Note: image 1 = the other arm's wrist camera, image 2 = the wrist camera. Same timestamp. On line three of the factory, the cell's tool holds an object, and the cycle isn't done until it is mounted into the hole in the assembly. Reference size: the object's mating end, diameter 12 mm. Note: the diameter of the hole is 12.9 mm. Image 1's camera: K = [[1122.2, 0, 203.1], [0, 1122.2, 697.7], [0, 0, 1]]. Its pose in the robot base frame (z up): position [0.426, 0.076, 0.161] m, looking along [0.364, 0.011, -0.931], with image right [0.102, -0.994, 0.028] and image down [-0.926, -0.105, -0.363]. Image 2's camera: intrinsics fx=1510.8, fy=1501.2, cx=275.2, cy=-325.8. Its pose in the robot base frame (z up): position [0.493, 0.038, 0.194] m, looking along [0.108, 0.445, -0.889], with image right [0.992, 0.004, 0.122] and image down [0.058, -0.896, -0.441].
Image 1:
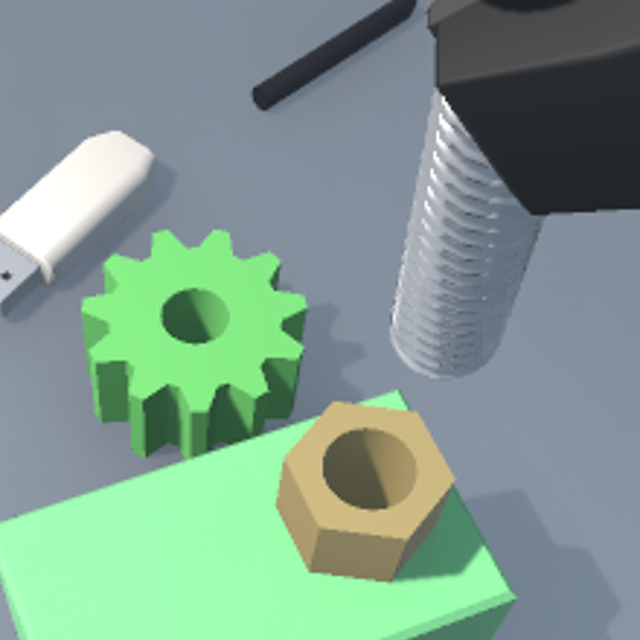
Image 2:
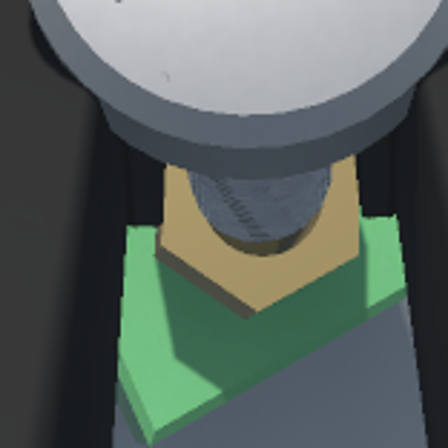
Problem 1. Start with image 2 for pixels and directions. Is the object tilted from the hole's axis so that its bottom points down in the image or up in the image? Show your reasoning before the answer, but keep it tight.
Bottom at (259, 169)
30 mm back along its center line: (256, 72)
If it were straight, that would be at (311, 102)
The difference has a component of 29.7 px up in the image
At about 15.47 px/mm, that's 29.7 / 15.47 = 1.9 mm
Its top leans asin(1.9 / 30) = 4° that way, so its bottom points down in the image
So: Down

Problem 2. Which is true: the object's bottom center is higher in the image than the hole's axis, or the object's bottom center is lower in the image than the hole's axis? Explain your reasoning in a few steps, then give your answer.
Bottom at (259, 169), hole at (262, 190)
Gap along the axis ≈ 32.7 mm
Pushed straight in, it lands at (223, 216)
Its miss has a component of 27.2 px down in the image
Scale that way ≈ 10.19 px/mm
Offset = 27.2 / 10.19 = 2.7 mm
So: Lower

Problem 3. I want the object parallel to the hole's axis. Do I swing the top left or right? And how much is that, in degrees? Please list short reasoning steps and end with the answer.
Bottom at (259, 169)
30 mm back along its center line: (256, 72)
If it were straight, that would be at (311, 102)
The difference has a component of 54.8 px left
At about 15.17 px/mm, that's 54.8 / 15.17 = 3.6 mm
Its top leans asin(3.6 / 30) = 7° that way, so its bottom points right
So: Right, 7 deg

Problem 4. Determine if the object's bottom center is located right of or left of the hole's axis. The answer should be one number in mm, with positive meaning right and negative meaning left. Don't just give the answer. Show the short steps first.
Bottom at (259, 169), hole at (262, 190)
Gap along the axis ≈ 32.7 mm
Pushed straight in, it lands at (223, 216)
Its miss has a component of 38.7 px left
Scale that way ≈ 9.7 px/mm
Offset = 38.7 / 9.7 = 4.0 mm
So: -4.0
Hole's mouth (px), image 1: (369, 468)
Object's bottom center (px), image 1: (444, 332)
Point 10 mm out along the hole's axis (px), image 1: (382, 424)
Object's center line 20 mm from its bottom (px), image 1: (479, 204)
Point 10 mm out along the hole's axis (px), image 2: (274, 176)
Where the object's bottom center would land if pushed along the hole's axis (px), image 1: (388, 496)
